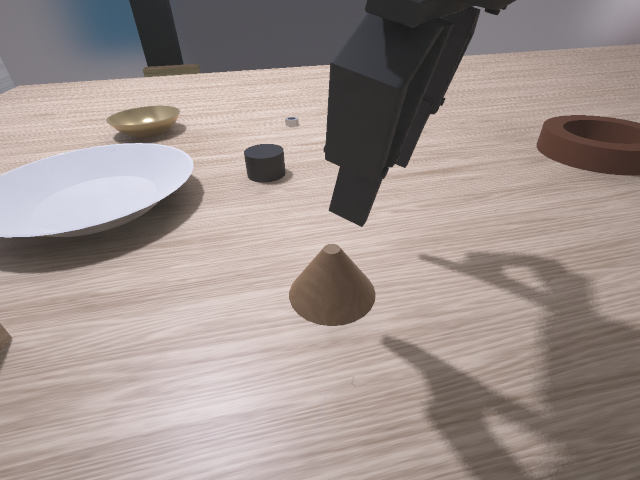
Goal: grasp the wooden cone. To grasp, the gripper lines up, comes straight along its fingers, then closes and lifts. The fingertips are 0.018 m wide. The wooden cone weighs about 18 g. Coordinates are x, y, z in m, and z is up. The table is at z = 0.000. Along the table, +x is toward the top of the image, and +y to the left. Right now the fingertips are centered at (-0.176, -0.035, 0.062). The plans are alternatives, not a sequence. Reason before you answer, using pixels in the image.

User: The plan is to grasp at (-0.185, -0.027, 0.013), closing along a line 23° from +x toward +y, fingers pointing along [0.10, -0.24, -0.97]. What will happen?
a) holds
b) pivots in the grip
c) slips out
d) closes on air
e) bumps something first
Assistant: Open fingertips: (334, 236) and (387, 299)
Their height above the table: 0.013 m
Way in: clear.
The fingers overlap it by 0.024 m from their tips.
They meet a corner or a slope.
That's too steep for friction to hold.
Answer: c

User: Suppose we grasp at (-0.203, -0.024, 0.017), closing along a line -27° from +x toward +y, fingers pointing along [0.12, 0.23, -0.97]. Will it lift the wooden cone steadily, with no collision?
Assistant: Open fingertips: (328, 319) and (374, 246)
Their height above the table: 0.017 m
Way in: clear.
The fingers overlap it by 0.009 m from their tips.
They meet a corner or a slope.
That's too steep for friction to hold.
Answer: No.

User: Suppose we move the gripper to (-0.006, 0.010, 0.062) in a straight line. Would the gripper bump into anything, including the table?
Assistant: Path of the gripper's tip: (373, 184) to (303, 105)
Height above the table: 0.062 m to 0.062 m
Nothing is in the way.
Answer: No

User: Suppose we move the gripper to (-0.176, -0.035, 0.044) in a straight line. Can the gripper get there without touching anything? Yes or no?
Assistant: Path of the gripper's tip: (373, 184) to (371, 213)
Height above the table: 0.062 m to 0.044 m
Nothing is in the way.
Answer: Yes

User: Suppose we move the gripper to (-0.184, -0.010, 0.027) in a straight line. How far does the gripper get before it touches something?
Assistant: Path of the gripper's tip: (373, 184) to (329, 245)
Height above the table: 0.062 m to 0.027 m
Nothing is in the way.
Answer: All the way
